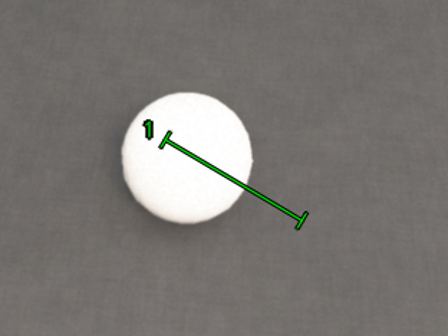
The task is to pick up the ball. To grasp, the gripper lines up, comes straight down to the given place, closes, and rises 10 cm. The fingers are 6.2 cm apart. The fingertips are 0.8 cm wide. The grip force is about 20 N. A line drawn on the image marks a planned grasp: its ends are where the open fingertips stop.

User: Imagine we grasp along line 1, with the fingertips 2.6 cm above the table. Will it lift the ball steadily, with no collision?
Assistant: No.
